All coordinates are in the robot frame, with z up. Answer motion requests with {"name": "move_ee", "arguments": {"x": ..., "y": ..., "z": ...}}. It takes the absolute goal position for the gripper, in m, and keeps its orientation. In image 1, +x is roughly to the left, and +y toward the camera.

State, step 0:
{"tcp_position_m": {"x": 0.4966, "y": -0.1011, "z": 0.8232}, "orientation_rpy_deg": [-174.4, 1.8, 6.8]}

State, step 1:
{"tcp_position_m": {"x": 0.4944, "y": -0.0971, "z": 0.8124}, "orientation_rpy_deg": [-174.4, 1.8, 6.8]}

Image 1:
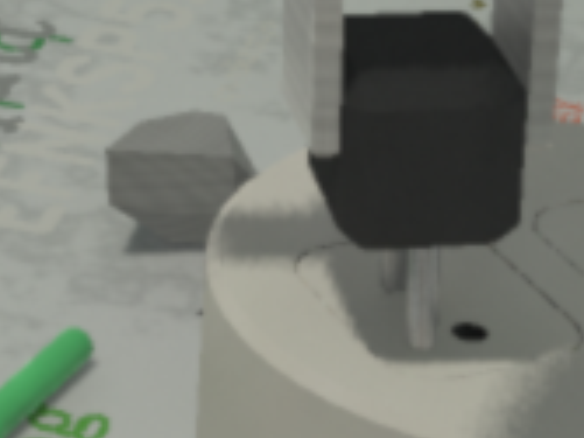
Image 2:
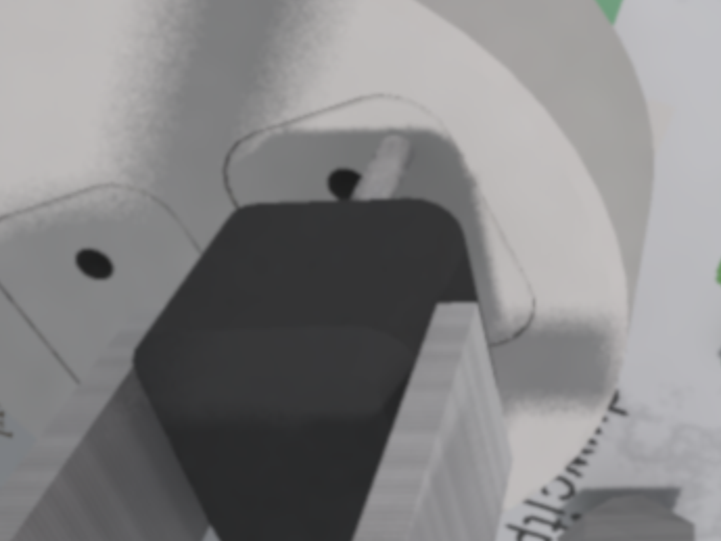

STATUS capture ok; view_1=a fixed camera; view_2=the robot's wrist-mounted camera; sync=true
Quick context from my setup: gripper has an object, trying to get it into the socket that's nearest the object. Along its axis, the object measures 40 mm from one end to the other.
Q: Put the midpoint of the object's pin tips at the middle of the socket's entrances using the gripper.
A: {"name": "move_ee", "arguments": {"x": 0.4894, "y": -0.1038, "z": 0.8113}}
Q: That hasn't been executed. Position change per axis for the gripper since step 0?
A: {"x": -0.0022, "y": 0.0040, "z": -0.0108}
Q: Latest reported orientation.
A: [-174.4, 1.8, 6.8]
